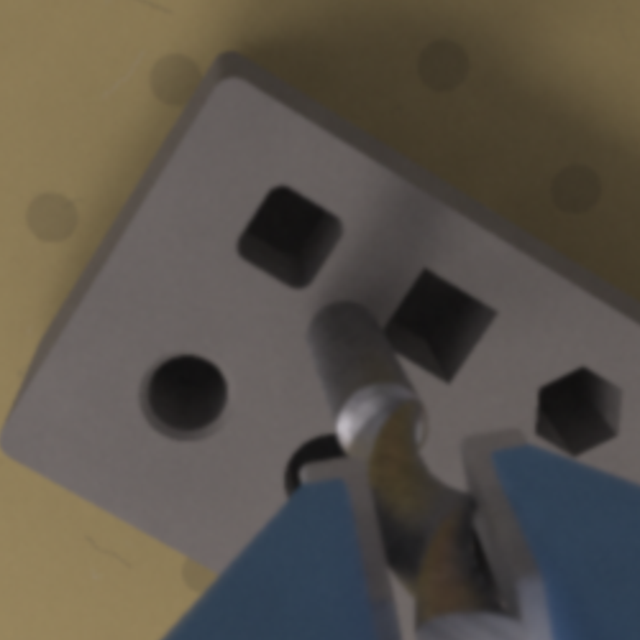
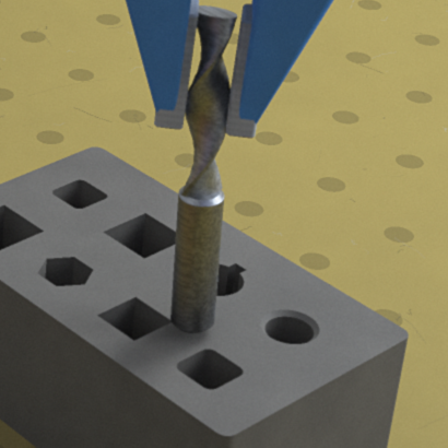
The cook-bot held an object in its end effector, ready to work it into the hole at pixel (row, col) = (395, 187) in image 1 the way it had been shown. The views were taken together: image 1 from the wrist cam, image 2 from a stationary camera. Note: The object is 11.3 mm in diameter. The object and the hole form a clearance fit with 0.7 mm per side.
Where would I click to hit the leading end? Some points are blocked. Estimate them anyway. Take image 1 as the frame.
[342, 334]
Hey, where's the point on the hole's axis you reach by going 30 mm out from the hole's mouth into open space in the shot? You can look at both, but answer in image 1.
[182, 475]
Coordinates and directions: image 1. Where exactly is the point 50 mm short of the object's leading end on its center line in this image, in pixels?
[399, 461]
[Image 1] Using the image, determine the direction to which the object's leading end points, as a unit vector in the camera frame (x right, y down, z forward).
[-0.06, -0.19, 0.98]
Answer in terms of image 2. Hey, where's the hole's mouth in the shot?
[289, 326]
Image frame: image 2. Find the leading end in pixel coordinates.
[192, 322]
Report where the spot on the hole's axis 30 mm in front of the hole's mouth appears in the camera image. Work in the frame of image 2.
[304, 229]
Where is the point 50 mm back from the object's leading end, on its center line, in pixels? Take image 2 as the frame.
[204, 155]
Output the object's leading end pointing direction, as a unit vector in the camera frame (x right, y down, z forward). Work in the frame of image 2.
[0.00, 0.86, 0.51]
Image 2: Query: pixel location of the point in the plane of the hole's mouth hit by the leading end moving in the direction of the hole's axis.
[191, 329]
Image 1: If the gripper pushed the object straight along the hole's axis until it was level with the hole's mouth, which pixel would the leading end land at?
[340, 330]
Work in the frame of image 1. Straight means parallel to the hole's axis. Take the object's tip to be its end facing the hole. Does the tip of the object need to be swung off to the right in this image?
Yes.
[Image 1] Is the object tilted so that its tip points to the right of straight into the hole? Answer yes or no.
no
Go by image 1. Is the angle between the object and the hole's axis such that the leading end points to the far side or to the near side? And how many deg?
Far side, 1°
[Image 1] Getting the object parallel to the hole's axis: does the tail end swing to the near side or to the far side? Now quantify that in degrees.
Far side, 1°
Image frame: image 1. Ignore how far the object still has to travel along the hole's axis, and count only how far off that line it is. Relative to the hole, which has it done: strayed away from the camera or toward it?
toward
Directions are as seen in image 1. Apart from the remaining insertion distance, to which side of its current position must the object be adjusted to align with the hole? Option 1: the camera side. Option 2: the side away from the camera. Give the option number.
2
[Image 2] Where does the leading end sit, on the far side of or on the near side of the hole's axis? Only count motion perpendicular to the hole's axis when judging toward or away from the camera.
Near side
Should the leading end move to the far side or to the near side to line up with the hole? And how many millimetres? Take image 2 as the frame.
Far side, 7.5 mm
